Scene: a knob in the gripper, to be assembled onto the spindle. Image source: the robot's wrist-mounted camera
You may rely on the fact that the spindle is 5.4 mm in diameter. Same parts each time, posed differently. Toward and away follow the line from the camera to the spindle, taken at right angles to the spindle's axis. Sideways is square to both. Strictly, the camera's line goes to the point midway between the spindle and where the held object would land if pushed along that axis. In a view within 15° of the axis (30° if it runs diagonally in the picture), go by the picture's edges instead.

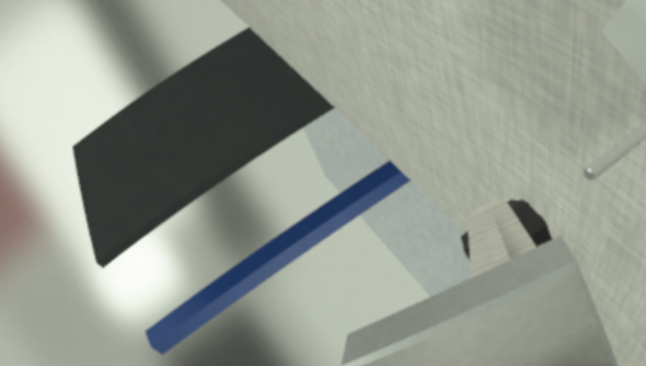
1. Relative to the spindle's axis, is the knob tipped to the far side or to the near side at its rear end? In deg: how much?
0.8° to the near side

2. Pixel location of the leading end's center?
[531, 224]

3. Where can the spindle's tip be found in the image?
[588, 175]

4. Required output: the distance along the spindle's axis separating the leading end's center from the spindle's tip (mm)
29.0

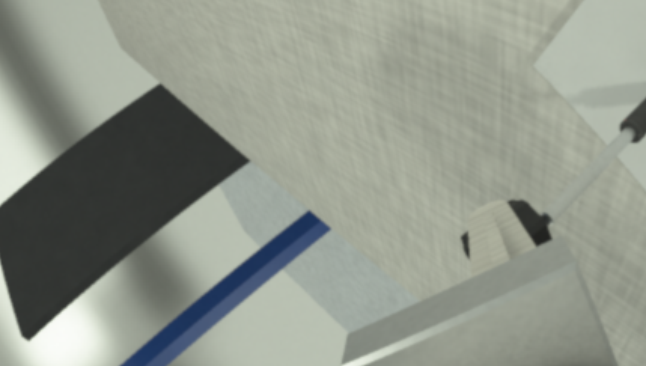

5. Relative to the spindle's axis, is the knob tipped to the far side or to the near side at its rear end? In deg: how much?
8.1° to the far side

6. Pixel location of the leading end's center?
[531, 224]

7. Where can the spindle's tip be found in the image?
[545, 219]

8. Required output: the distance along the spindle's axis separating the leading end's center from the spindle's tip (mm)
5.1

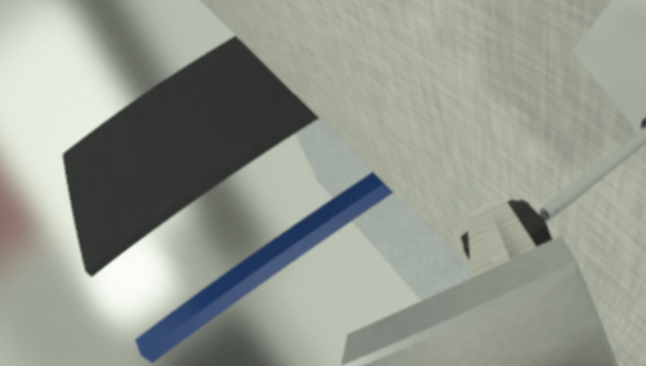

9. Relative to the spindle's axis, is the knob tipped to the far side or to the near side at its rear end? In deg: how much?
0.0°

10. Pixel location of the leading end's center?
[531, 224]

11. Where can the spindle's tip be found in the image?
[543, 215]

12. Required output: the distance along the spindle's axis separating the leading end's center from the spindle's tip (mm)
5.7

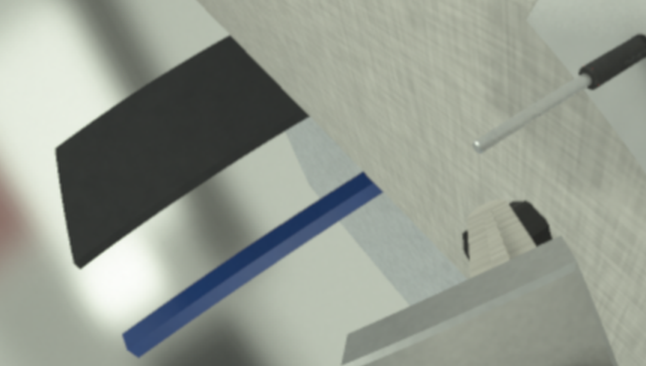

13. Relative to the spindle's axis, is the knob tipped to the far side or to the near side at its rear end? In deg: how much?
3.6° to the near side

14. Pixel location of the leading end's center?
[532, 227]

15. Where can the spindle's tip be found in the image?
[476, 148]

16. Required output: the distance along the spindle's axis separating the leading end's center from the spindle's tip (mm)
4.3

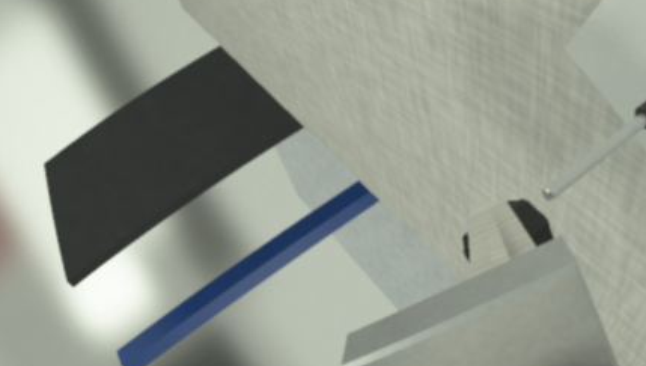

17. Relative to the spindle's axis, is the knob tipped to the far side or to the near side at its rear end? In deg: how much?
5.3° to the near side

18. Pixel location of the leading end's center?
[530, 225]

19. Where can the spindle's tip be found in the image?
[546, 195]

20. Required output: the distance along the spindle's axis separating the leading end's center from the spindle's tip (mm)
12.7

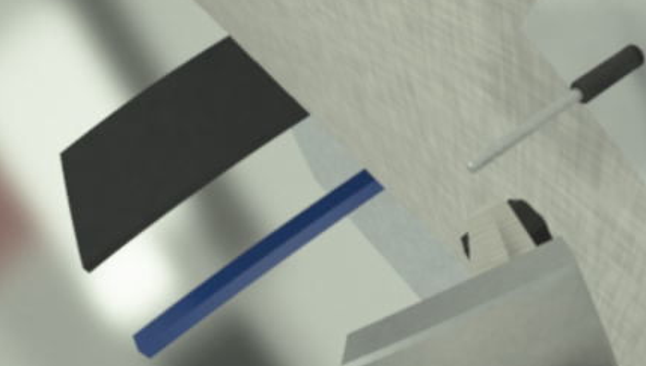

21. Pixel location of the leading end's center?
[530, 223]

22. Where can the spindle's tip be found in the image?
[469, 168]

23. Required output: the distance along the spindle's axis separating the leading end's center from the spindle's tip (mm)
1.1

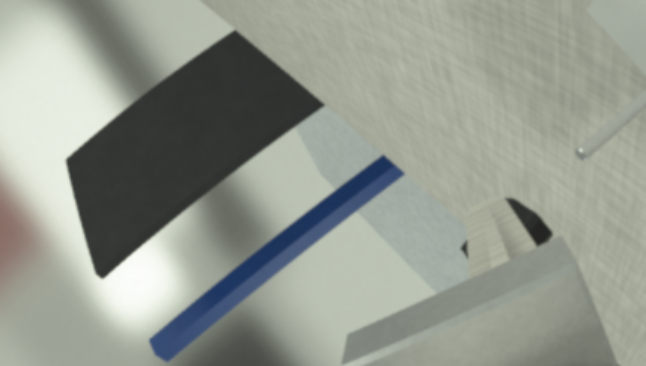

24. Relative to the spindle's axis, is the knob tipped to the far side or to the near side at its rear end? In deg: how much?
6.1° to the far side

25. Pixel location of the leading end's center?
[526, 217]

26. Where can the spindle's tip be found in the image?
[579, 155]

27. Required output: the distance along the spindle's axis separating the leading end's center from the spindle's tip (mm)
29.7
